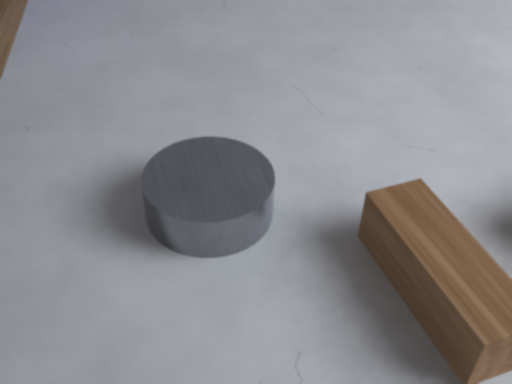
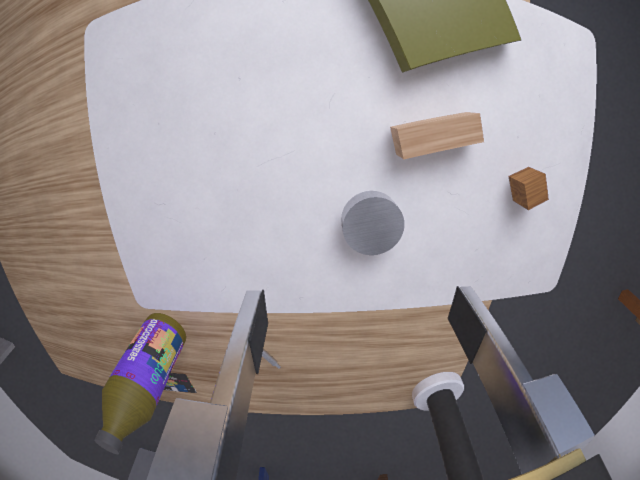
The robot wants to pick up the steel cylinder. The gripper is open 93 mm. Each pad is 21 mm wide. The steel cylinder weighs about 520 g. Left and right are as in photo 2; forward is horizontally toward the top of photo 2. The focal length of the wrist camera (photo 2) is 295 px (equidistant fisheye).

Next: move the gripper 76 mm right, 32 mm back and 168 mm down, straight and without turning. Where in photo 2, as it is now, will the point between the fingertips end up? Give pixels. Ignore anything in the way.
(410, 229)

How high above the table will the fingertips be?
5 mm

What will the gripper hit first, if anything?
The steel cylinder
